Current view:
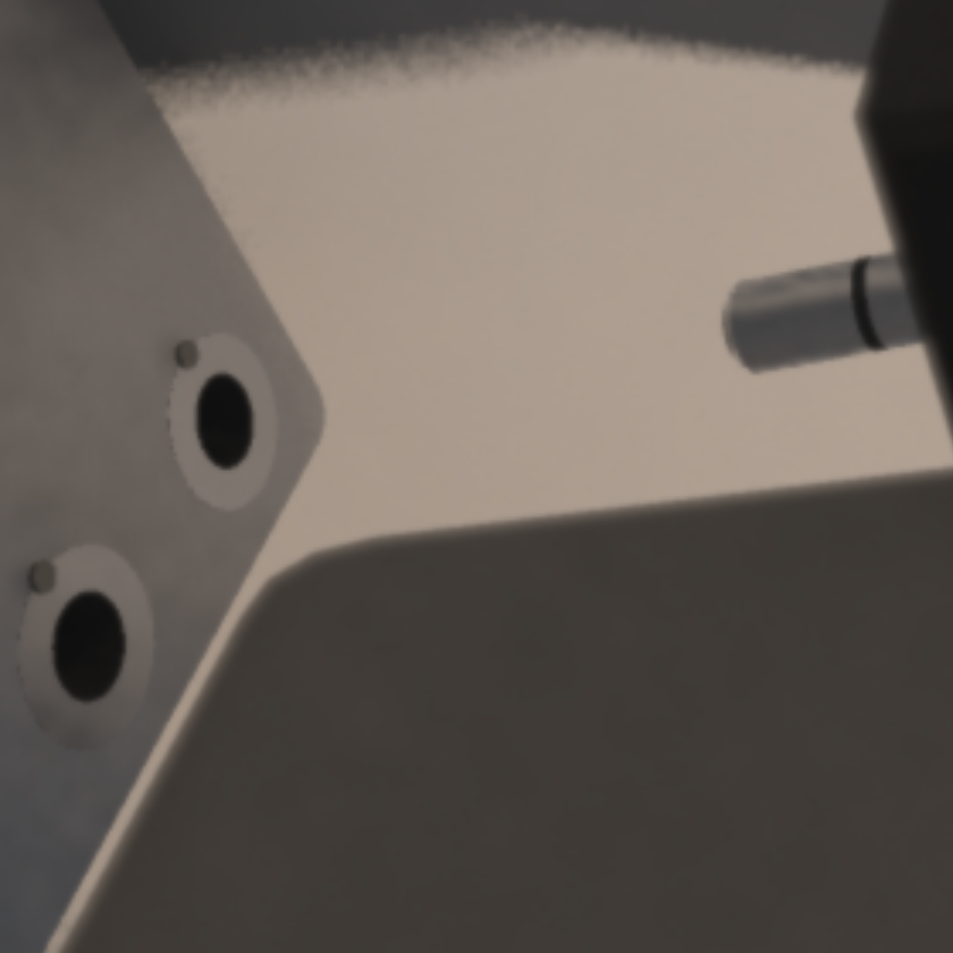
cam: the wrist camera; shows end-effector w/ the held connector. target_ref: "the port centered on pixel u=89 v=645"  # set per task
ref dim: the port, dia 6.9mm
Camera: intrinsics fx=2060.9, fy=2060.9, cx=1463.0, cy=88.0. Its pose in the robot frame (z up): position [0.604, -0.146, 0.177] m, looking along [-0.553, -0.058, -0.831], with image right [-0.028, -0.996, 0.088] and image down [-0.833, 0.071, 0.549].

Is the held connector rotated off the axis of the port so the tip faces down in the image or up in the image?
down

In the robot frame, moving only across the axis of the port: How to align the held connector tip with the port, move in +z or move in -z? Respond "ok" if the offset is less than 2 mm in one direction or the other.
+z

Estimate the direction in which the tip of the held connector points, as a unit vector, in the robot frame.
[-0.14, 0.99, 0.01]

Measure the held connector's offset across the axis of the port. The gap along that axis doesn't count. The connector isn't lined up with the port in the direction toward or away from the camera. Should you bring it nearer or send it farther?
Nearer

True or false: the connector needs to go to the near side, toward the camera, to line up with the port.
True

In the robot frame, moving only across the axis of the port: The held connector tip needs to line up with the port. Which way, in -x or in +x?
-x

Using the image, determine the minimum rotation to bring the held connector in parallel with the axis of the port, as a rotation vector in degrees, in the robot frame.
[0, 0, -3]

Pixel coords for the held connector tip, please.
(735, 329)

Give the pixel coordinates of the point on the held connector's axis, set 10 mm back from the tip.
(882, 301)

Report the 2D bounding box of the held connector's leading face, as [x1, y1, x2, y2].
[721, 297, 748, 362]

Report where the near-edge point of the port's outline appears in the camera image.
(51, 654)

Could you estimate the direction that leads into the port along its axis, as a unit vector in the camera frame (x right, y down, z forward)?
[-0.99, 0.15, -0.01]

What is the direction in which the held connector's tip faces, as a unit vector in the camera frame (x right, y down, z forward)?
[-0.98, 0.19, 0.01]

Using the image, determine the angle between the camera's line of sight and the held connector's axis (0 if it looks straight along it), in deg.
69°

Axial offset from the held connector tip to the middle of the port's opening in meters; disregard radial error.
0.0409 m

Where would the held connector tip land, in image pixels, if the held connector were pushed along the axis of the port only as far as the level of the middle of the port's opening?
(124, 419)

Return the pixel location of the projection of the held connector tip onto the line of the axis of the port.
(730, 550)

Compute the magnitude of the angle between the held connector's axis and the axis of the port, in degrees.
3°
